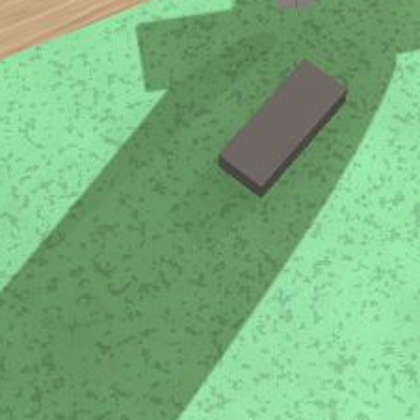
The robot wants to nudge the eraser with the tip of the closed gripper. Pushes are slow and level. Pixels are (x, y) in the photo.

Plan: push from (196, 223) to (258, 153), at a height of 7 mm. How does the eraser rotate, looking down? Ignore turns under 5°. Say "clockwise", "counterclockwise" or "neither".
neither
